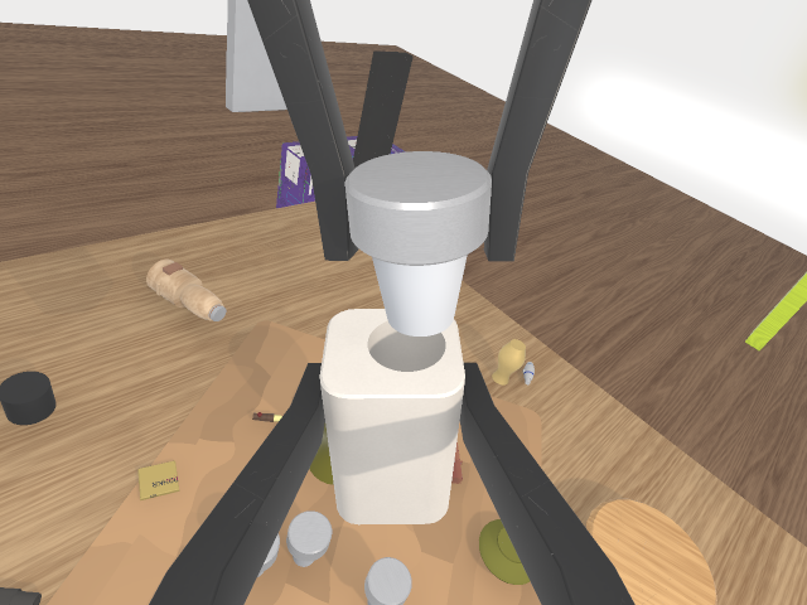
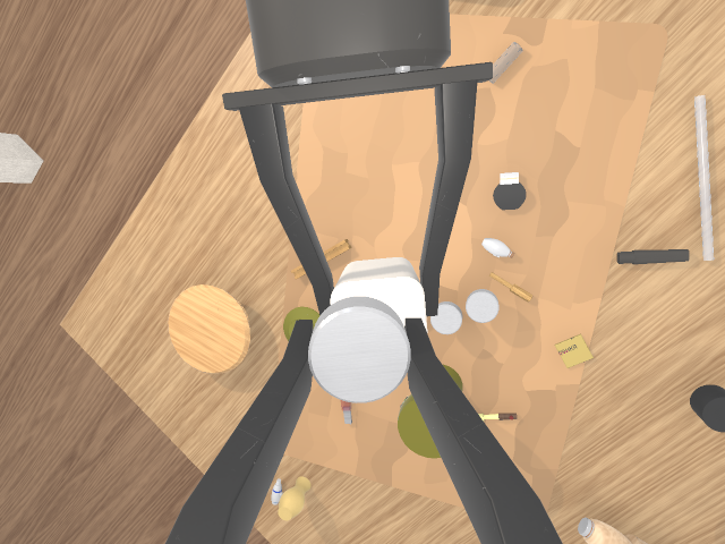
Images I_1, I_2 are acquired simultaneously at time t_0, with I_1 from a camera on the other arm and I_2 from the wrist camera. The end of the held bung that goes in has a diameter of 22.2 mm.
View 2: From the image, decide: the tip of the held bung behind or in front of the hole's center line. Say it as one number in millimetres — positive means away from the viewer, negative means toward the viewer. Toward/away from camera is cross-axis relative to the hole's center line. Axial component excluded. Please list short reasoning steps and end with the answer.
View 2: tip at (358, 318), hole at (370, 327)
View 1: tip at (420, 315), hole at (406, 343)
Let g be the gap along the axis, d the offset away from view 2's camera, and s the offset to the right in view 2
s ≈ -4.9 mm
In view 2 it looks -2.9 mm out along the axis: 0.28 g + 0.96 d + 0.04 s = -2.9
In view 1 it looks 7.1 mm out along the axis: 0.73 g + 0.67 d + 0.13 s = 7.1
Solving: g = 18.0 mm, d = -8.1 mm
Answer: -8.1
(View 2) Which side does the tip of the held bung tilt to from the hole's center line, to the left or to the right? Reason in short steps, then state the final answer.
Tip at (358, 318)
30 mm back along its center line: (359, 348)
If it were straight, that would be at (354, 343)
The difference has a component of 5.6 px to the right
At about 3.17 px/mm, that's 5.6 / 3.17 = 1.8 mm
Its tail end leans asin(1.8 / 30) = 3° that way, so its tip points to the left
Answer: Left
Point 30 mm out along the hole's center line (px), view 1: (408, 256)
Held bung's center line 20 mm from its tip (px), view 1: (419, 246)
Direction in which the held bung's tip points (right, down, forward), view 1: [0.04, 0.81, 0.58]
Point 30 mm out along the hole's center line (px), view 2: (368, 350)
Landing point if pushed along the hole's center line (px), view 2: (360, 307)
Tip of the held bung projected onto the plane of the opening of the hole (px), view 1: (418, 365)
